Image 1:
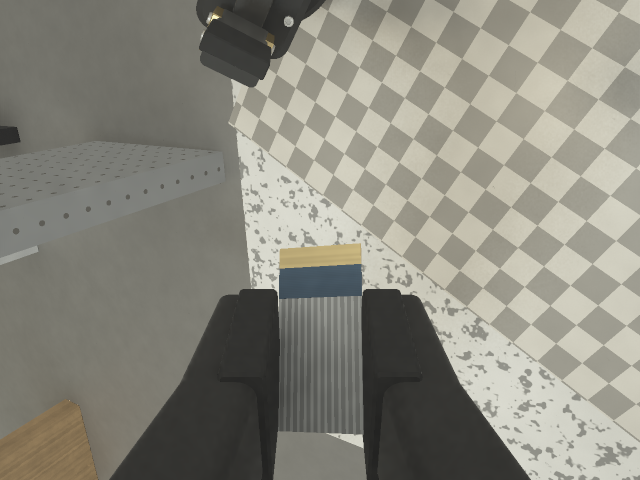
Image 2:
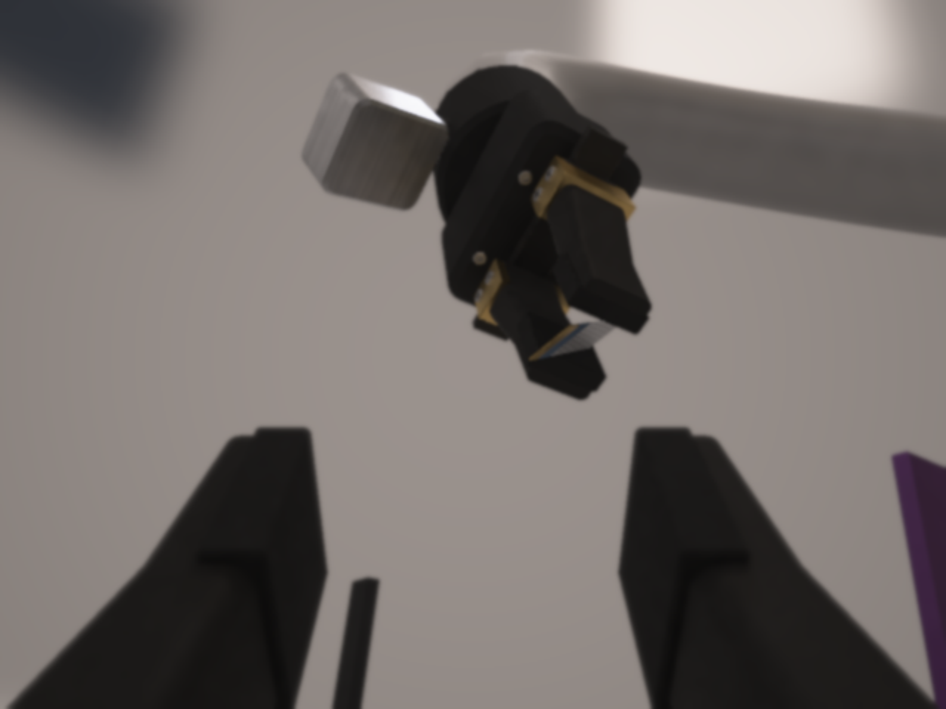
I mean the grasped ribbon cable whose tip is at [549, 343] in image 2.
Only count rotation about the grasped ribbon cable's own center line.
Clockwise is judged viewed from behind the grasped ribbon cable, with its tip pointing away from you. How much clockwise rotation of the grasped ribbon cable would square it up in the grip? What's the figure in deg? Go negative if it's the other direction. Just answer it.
16.8
